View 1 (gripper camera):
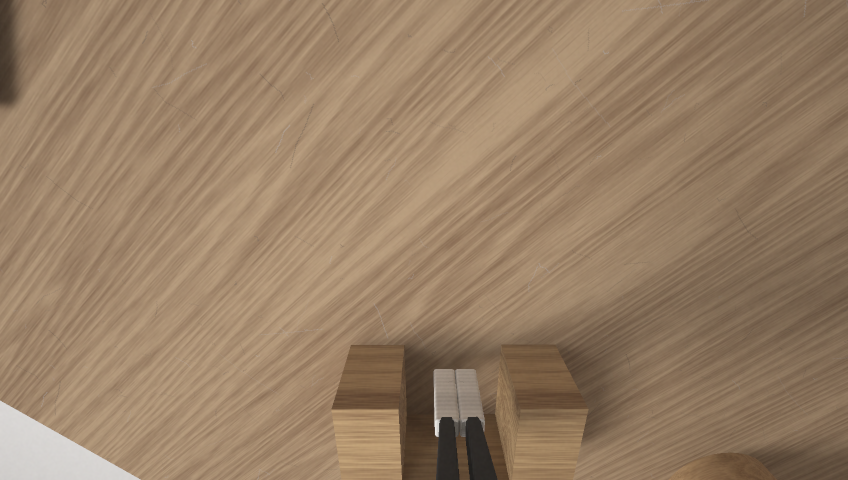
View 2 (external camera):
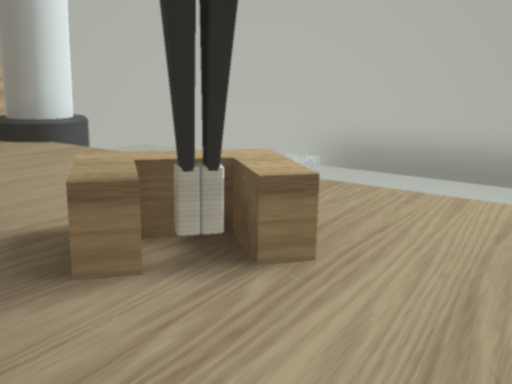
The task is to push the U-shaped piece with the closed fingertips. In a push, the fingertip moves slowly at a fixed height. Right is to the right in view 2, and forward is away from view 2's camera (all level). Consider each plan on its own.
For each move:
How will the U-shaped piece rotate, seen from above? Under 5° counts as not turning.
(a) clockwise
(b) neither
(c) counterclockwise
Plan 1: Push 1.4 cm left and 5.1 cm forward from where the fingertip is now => b
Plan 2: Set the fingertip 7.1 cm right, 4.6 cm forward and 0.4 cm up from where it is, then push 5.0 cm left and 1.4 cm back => b
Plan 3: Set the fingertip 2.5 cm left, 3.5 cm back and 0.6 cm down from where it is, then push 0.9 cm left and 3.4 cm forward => a
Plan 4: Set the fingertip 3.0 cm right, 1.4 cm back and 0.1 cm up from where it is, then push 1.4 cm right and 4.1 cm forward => c
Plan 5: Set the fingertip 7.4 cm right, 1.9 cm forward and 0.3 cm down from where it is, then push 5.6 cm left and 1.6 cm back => a
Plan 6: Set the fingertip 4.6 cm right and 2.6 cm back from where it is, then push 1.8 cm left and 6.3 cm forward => c
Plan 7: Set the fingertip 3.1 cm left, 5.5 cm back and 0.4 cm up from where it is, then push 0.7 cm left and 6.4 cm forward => a
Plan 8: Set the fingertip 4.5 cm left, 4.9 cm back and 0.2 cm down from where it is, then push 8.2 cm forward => a
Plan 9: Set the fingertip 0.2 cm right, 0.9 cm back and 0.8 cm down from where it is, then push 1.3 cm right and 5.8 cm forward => c
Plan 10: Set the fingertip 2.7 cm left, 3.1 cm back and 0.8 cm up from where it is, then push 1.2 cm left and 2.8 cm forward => a
